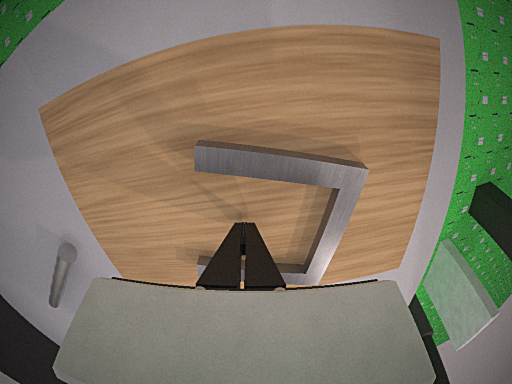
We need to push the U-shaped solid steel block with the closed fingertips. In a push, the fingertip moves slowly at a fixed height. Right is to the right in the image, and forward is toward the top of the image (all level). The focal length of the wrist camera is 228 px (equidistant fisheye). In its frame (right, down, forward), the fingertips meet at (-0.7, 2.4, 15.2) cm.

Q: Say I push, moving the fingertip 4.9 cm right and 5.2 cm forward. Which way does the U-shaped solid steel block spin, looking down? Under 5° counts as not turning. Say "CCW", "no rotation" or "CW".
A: CW

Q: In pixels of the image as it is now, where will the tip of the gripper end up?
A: (329, 154)

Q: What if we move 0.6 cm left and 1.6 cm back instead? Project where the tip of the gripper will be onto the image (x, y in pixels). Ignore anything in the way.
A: (237, 244)

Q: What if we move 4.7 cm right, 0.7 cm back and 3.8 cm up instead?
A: (323, 275)
